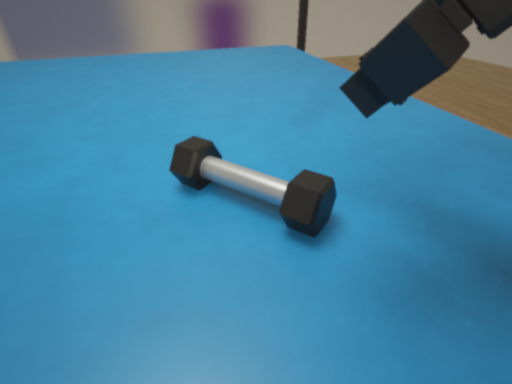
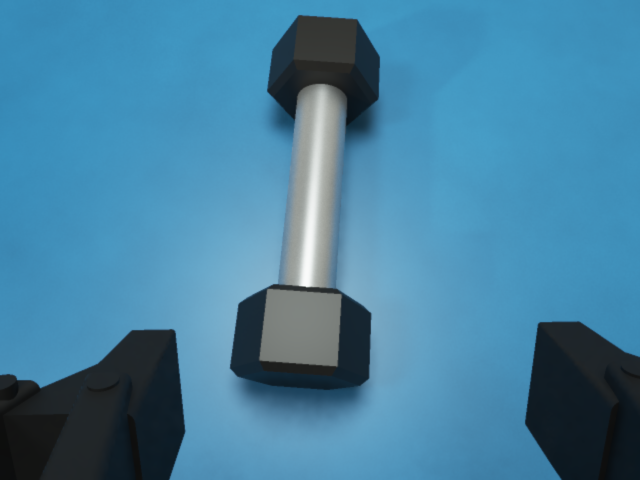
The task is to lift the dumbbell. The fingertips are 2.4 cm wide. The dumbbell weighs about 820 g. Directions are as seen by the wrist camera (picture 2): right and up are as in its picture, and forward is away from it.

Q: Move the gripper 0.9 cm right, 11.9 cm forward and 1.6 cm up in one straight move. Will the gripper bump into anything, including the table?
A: Yes.
